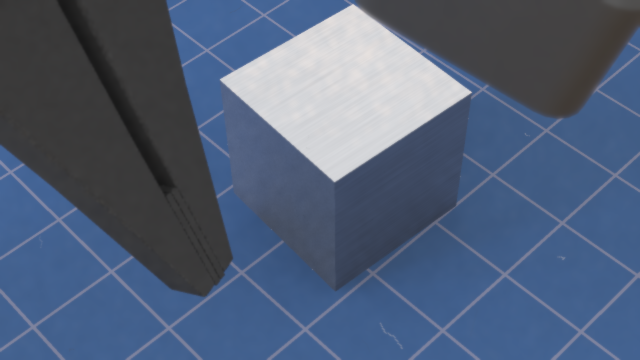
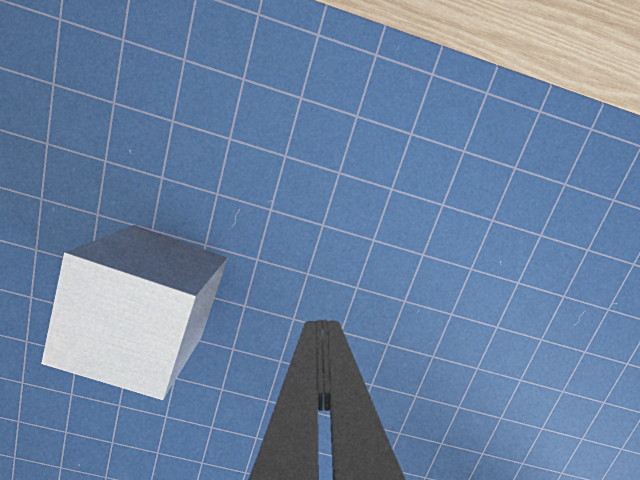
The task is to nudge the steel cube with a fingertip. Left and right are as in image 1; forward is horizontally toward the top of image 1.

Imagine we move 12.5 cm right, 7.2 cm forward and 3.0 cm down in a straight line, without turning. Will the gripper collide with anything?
No.
